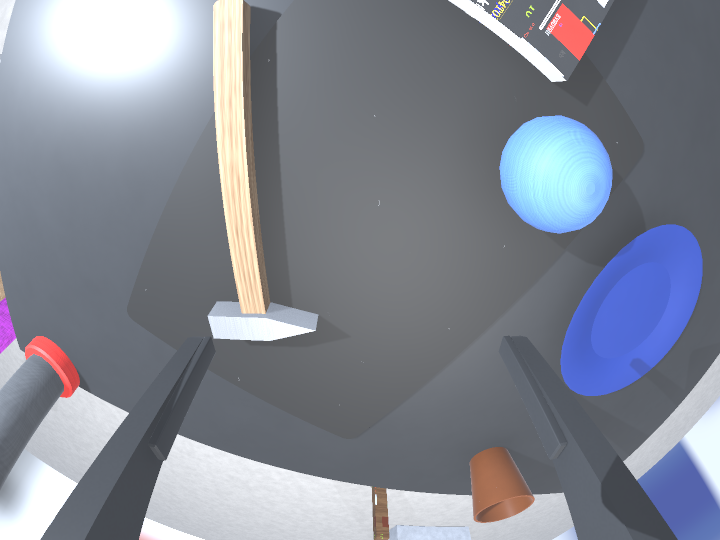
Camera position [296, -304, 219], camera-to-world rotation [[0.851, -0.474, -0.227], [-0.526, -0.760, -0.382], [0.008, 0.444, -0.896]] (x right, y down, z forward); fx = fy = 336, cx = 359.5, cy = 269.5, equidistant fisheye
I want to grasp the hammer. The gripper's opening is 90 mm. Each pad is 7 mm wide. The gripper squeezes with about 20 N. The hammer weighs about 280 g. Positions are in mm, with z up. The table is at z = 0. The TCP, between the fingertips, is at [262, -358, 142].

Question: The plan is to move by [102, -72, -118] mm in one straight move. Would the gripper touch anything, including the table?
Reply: No.

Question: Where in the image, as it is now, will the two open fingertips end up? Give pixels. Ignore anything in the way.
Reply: [480, 235] and [587, 239]

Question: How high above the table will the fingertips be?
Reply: 24 mm
